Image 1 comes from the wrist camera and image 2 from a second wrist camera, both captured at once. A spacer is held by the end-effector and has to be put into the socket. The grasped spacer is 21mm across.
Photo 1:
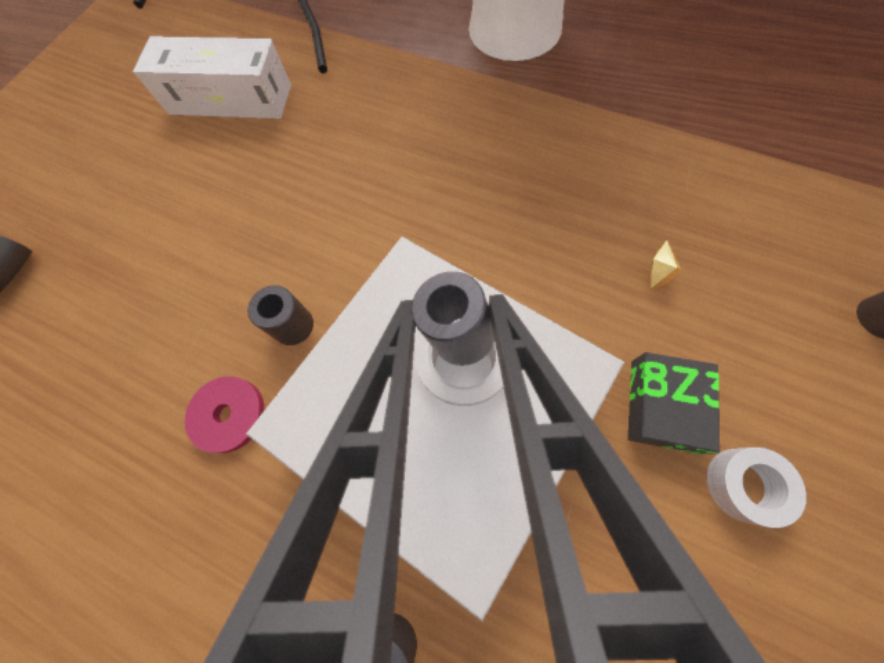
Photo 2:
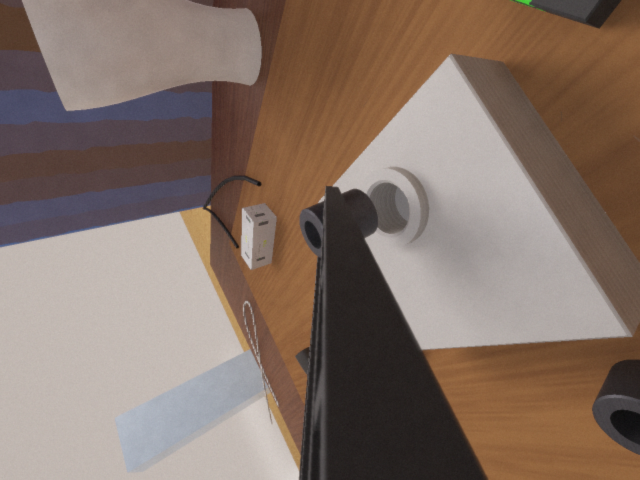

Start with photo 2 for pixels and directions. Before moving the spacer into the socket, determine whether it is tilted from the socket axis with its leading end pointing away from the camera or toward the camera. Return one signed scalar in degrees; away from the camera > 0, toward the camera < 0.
-8

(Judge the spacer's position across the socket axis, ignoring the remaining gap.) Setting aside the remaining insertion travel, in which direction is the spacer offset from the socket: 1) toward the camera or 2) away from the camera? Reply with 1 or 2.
2
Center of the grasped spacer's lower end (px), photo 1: [463, 334]
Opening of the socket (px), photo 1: [463, 354]
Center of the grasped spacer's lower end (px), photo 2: [360, 212]
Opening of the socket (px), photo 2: [385, 209]
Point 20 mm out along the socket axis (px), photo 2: [352, 219]
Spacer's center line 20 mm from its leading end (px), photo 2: [321, 230]
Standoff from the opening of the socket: 12.4 mm
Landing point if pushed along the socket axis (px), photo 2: [380, 206]
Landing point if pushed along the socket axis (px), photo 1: [463, 346]
